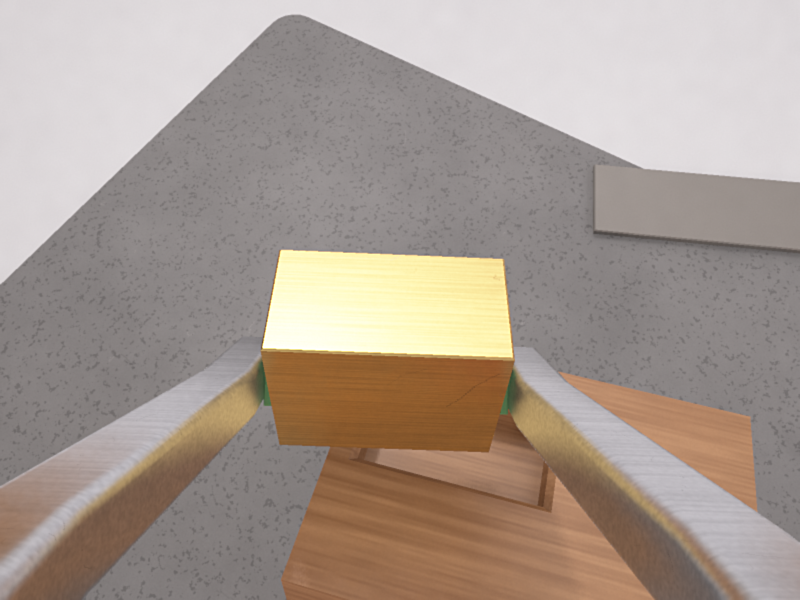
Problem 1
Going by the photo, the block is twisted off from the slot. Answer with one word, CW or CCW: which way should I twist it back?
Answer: CW
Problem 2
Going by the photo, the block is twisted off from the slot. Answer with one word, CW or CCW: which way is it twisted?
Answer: CCW
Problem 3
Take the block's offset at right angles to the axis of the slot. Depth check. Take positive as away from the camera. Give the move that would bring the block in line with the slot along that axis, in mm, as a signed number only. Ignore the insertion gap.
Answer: +5.1
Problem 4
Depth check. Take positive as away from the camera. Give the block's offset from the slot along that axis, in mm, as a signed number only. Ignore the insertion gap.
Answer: -5.1
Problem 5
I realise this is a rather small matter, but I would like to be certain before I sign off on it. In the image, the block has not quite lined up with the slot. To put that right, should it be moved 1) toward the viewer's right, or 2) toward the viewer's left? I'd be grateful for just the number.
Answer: 1
